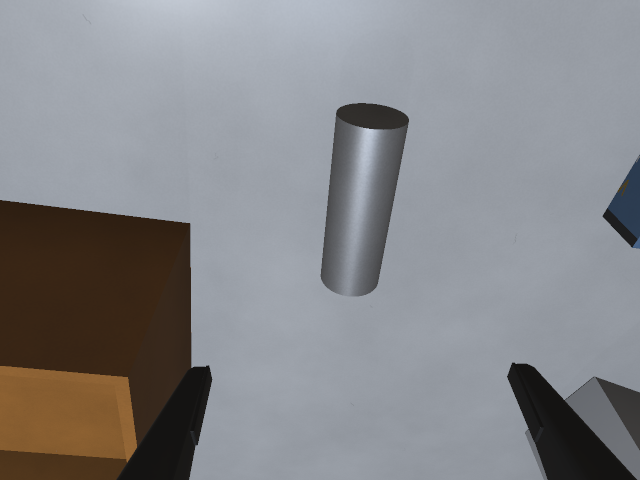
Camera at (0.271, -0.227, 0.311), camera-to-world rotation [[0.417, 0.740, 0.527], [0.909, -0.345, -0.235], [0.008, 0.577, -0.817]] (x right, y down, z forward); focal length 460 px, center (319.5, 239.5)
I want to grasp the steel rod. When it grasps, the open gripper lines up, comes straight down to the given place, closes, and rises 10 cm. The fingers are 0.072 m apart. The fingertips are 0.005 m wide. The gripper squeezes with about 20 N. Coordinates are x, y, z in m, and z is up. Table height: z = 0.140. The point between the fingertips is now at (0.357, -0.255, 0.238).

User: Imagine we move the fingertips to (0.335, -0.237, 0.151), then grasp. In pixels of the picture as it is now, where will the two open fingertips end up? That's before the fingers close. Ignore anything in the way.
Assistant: (265, 126) and (464, 125)

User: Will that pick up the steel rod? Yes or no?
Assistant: Yes
